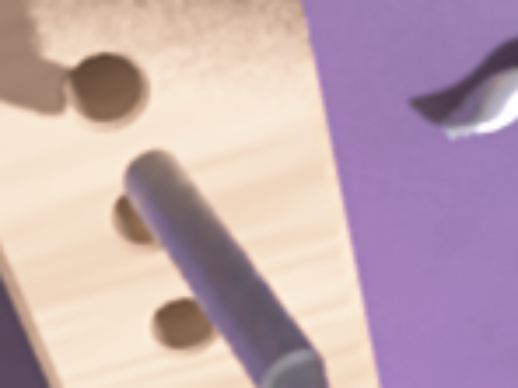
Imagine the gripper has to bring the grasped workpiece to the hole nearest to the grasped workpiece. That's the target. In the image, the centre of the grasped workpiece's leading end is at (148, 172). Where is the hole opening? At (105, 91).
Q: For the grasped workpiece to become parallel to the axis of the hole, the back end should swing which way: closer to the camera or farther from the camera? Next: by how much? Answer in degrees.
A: Closer, 4°

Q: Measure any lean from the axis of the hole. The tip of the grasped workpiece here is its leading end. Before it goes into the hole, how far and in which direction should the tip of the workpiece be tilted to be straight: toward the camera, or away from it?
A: 4° away from the camera

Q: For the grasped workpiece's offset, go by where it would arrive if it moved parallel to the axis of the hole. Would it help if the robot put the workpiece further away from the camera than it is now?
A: No

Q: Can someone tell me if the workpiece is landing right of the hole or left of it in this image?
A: It's landing right of it.
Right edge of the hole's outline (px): (143, 83)
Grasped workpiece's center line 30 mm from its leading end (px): (296, 383)
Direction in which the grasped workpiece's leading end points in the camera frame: [-0.41, -0.68, 0.61]
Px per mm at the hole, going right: 10.6
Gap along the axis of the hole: 11 mm
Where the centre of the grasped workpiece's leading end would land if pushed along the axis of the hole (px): (134, 109)
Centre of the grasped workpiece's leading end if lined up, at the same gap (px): (117, 155)
